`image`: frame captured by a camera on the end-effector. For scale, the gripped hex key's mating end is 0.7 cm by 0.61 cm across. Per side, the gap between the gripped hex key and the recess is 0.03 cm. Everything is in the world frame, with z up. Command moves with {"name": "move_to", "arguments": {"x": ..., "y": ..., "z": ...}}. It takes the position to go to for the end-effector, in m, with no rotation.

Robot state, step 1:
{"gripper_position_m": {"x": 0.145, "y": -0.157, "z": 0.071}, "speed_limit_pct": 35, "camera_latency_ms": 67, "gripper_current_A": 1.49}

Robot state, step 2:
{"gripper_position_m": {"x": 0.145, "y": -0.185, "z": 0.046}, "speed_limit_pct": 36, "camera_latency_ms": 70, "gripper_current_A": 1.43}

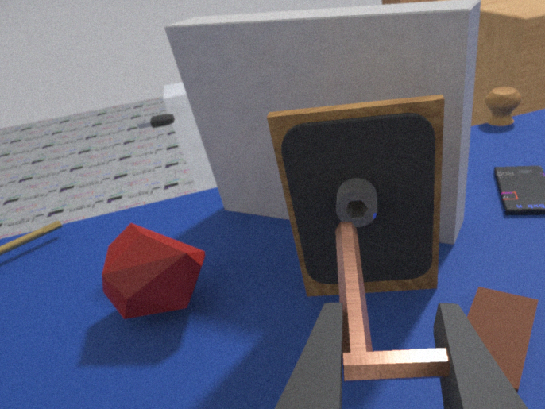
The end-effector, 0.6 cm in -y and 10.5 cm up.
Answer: {"name": "move_to", "arguments": {"x": 0.145, "y": -0.191, "z": 0.151}}
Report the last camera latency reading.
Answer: 70 ms
